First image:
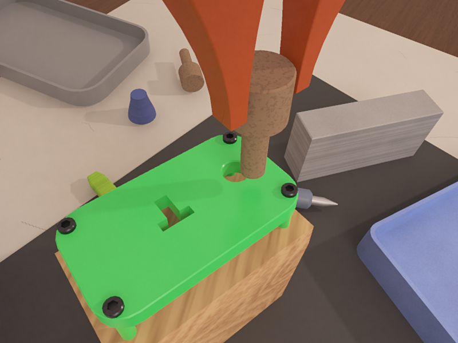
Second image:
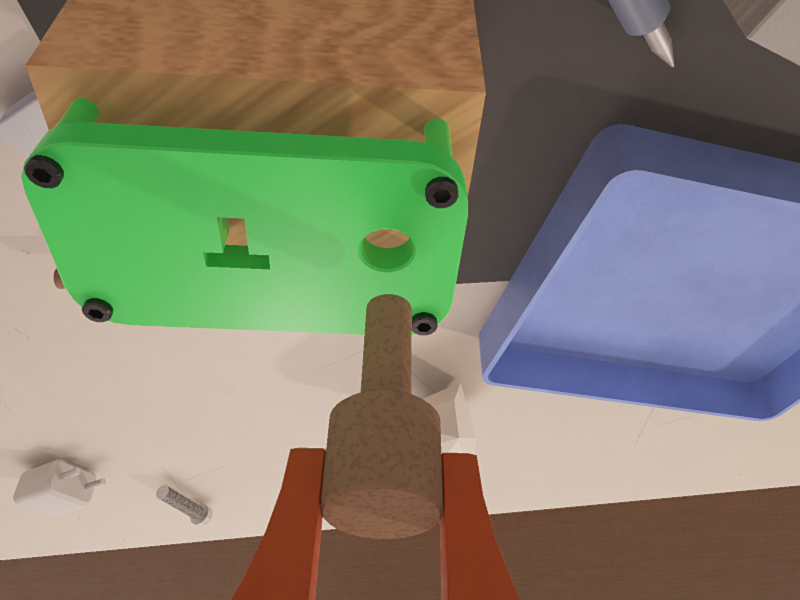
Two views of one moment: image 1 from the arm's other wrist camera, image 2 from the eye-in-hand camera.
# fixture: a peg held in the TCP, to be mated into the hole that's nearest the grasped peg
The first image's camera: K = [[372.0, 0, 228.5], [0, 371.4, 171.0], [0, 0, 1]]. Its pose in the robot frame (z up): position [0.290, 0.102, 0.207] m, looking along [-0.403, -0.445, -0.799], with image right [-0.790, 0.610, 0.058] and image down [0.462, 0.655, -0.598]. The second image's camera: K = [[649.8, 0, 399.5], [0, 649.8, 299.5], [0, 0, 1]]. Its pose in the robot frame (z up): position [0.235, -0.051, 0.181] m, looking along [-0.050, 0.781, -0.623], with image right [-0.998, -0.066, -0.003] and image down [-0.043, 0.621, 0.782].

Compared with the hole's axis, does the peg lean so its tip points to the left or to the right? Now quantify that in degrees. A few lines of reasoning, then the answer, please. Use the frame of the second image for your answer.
Tip at (389, 309)
30 mm back along its center line: (383, 448)
If it were straight, that would be at (387, 444)
The difference has a component of 3.6 px to the left
At about 6.2 px/mm, that's 3.6 / 6.2 = 0.6 mm
Its tail end leans asin(0.6 / 30) = 1° that way, so its tip points to the right
So: Right, 1°

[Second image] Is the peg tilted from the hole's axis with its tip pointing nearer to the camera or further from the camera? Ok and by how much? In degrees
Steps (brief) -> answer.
If it were straight, the peg would be seen about 46° from end-on
It's seen about 49° from end-on
Its tail end leans 49 - 46 = 3° further from the camera, so its tip points nearer to the camera
So: Nearer, 3°

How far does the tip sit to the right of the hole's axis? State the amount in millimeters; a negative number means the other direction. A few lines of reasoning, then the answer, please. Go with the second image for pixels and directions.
Tip at (389, 309), hole at (386, 251)
Gap along the axis ≈ 7.5 mm
Pushed straight in, it lands at (389, 282)
Its miss has a component of 2.9 px to the right
Scale that way ≈ 5.09 px/mm
Offset = 2.9 / 5.09 = 0.6 mm
So: 0.6

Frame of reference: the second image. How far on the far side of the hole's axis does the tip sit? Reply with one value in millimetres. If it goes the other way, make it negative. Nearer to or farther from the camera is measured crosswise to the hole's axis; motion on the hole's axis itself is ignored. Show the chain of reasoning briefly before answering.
The second image: tip at (389, 309), hole at (386, 251)
The first image: tip at (252, 169), hole at (235, 170)
Let g be the gap along the axis, d the offset away from the second image's camera, and s the offset to the right in the second image
s ≈ 0.6 mm
In the second image it looks 11.2 mm out along the axis: 0.66 g + 0.75 d = 11.2
In the first image it looks 0.6 mm out along the axis: 0.66 g - 0.56 d + 0.5 s = 0.6
Solving: g = 7.5 mm, d = 8.3 mm
So: 8.3

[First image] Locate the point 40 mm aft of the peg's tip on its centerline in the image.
(260, 73)

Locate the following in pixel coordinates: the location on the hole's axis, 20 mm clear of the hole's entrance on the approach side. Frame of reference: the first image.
(235, 131)

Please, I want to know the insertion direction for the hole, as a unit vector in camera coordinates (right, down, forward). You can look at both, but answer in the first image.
[0.01, 0.66, 0.75]

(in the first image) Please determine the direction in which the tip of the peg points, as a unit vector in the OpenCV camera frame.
[0.00, 0.63, 0.78]

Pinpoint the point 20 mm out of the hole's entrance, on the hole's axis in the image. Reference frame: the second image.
(385, 328)

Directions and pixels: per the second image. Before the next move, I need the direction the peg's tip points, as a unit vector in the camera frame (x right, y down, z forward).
[0.02, -0.74, 0.67]

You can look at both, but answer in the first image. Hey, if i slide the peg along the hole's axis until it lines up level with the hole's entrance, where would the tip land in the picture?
(251, 183)
